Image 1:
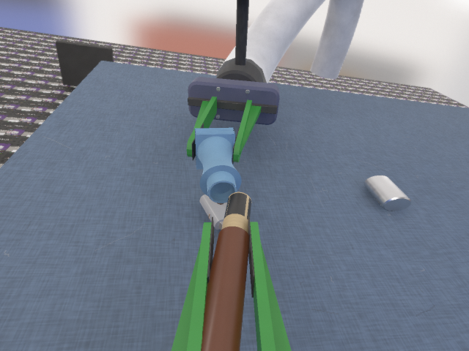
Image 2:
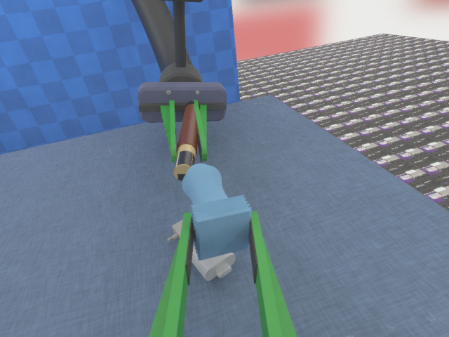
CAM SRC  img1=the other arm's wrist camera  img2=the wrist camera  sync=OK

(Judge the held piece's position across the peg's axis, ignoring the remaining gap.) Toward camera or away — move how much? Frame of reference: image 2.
4.2 mm away from the camera.
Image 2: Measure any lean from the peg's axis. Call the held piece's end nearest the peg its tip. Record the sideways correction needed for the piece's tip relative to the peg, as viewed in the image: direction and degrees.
Right, 14°
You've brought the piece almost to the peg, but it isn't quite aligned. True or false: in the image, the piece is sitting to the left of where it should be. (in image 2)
False
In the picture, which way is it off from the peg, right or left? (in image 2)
right
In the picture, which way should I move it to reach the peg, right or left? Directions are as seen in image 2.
left
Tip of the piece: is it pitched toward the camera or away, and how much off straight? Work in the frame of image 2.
Away, 4°
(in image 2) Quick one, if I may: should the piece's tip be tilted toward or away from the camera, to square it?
Toward
